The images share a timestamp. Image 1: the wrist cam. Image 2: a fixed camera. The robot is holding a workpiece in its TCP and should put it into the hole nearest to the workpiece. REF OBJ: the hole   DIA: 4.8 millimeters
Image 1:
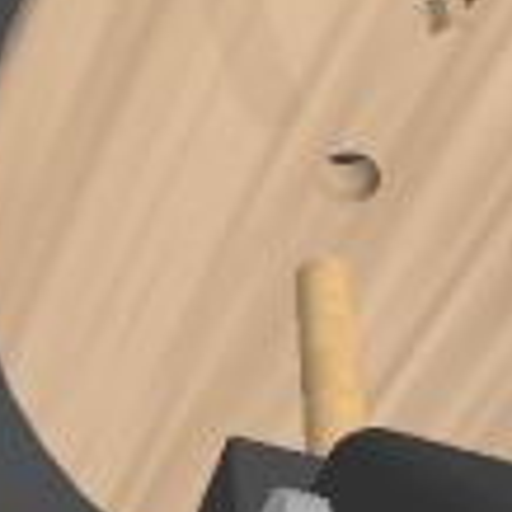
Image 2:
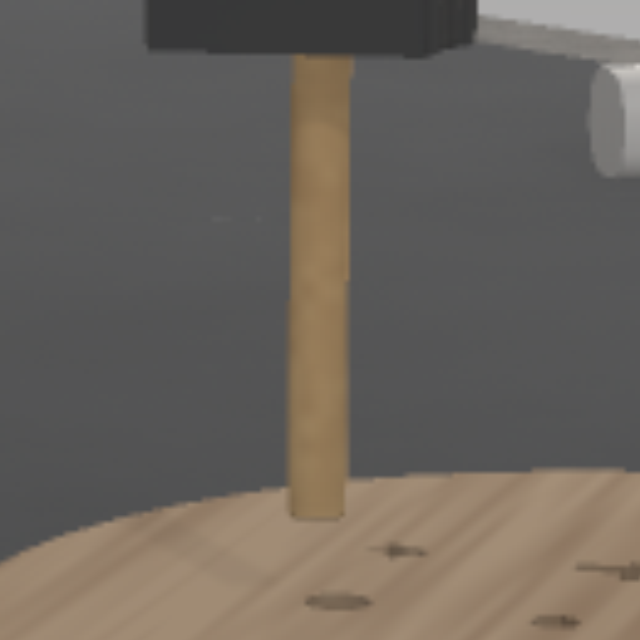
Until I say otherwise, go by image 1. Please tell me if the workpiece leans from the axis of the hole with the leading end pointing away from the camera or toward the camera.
away

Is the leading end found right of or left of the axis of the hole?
left

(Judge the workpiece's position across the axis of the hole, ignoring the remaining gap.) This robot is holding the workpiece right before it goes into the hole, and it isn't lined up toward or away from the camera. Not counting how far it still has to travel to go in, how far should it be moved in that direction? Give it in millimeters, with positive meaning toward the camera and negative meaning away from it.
+3.6 mm
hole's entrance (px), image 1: (348, 178)
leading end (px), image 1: (323, 277)
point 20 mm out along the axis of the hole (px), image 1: (362, 358)
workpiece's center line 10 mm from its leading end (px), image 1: (330, 359)
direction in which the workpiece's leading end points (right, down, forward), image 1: [0.00, -0.72, 0.70]
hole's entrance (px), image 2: (337, 601)
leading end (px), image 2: (316, 516)
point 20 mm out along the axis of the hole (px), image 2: (340, 325)
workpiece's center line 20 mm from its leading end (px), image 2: (319, 232)
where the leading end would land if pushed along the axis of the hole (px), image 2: (315, 615)
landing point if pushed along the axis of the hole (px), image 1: (319, 218)
